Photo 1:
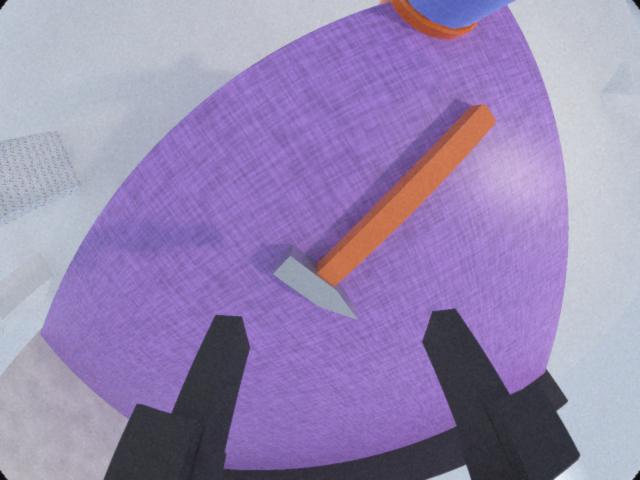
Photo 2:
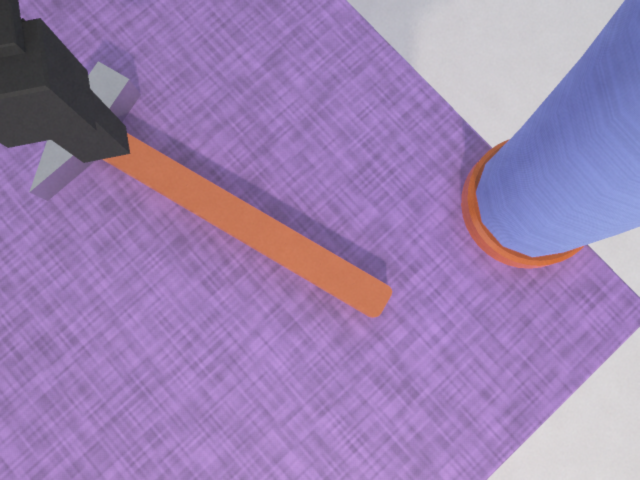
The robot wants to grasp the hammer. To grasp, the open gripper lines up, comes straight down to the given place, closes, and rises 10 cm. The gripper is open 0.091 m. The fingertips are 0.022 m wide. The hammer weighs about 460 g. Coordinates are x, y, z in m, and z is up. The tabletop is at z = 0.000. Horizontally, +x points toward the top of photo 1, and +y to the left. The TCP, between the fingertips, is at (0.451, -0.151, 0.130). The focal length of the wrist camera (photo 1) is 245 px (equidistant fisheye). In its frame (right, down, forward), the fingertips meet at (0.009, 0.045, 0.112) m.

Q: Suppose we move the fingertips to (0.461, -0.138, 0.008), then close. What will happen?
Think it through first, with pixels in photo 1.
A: Open fingertips: (264, 226) and (363, 225)
Their height above the table: 0.008 m
Way in: a finger hits the hammer at (366, 240).
Answer: A finger hits the hammer on the way in.

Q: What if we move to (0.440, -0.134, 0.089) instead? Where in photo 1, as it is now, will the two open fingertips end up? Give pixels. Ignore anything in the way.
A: (239, 298) and (377, 298)

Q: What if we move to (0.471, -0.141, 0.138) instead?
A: (213, 309) and (421, 306)

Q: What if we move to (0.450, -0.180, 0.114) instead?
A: (306, 312) and (458, 303)

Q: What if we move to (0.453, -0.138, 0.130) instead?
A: (221, 327) and (403, 326)
